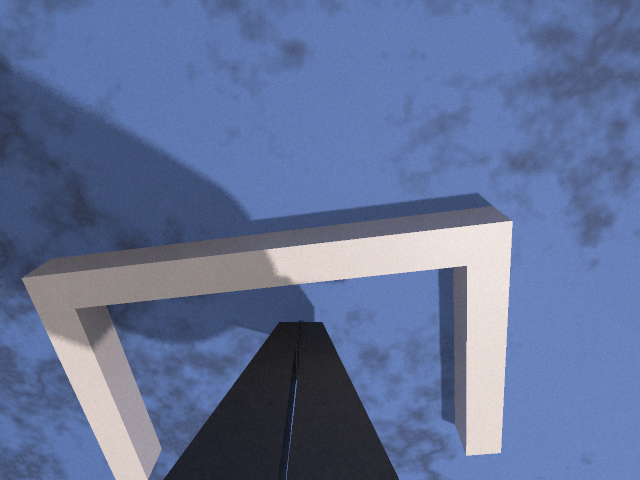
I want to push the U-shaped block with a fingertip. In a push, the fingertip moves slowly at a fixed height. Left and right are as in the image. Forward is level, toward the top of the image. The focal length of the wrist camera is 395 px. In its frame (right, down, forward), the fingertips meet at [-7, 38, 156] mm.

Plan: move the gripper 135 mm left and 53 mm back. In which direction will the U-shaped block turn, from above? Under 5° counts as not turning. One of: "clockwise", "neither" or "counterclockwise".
neither

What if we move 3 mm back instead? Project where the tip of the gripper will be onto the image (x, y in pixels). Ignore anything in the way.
[301, 340]

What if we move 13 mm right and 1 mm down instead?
[334, 333]
